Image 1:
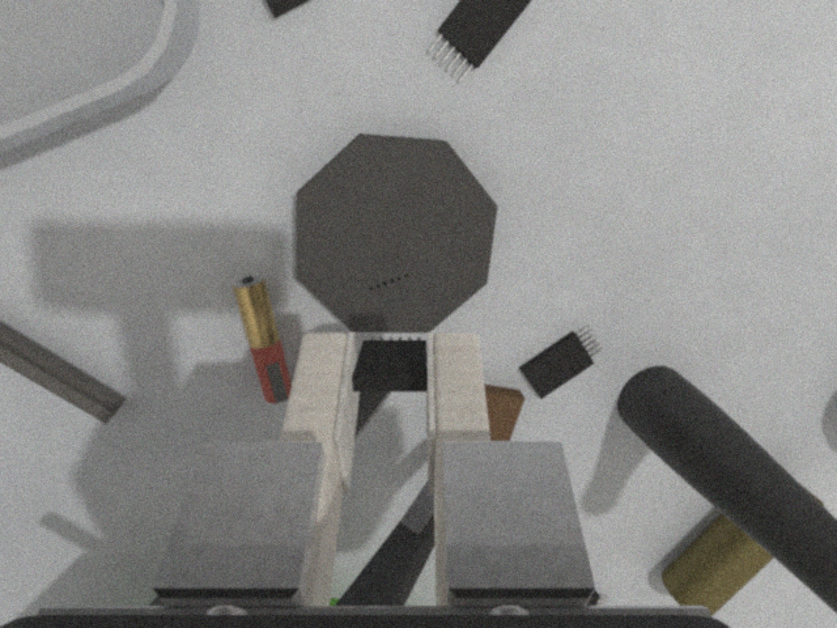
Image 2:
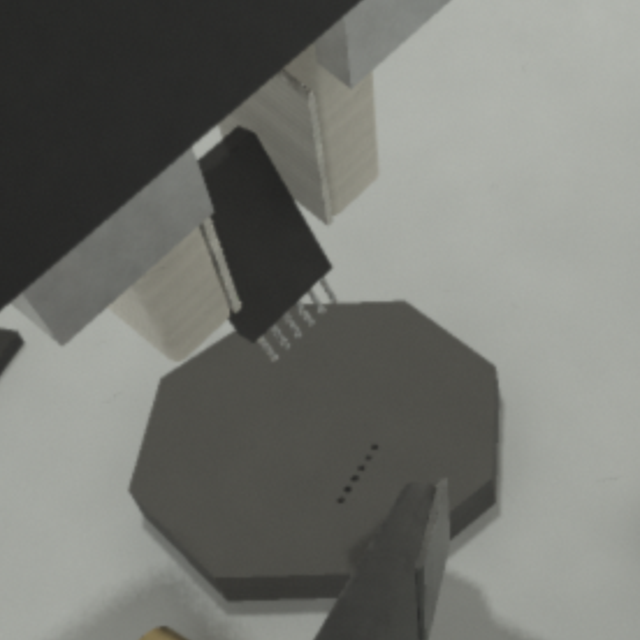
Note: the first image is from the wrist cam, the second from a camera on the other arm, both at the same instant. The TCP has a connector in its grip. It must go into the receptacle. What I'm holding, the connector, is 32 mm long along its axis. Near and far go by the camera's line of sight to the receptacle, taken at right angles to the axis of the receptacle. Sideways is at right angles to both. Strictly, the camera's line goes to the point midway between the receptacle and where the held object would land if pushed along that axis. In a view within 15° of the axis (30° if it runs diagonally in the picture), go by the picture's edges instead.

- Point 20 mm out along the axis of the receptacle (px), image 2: (335, 399)
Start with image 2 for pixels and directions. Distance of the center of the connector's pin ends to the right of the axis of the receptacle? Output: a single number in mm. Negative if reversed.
-1.2
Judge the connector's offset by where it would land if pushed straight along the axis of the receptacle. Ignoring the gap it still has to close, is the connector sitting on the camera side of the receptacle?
Yes
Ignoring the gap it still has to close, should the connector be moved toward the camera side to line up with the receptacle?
No
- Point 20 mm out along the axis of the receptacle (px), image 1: (396, 303)
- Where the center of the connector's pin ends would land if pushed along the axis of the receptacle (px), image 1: (380, 289)
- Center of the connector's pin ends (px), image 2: (305, 329)
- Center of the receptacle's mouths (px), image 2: (358, 473)
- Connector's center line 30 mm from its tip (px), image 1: (390, 381)
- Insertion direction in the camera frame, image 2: [0.03, 0.62, 0.79]
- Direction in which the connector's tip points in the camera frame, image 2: [0.22, 0.55, 0.80]
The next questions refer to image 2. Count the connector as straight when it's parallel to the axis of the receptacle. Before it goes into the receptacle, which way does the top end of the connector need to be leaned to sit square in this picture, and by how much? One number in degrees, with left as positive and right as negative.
-11°
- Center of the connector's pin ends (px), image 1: (395, 338)
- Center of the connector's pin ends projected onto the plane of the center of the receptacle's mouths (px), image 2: (356, 490)
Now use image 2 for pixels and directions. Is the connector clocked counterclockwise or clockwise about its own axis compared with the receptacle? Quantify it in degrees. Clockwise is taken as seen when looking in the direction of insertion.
Clockwise, 18 deg
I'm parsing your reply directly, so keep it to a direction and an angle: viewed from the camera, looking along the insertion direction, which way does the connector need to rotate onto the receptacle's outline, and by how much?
counterclockwise 18°
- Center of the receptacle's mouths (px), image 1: (388, 282)
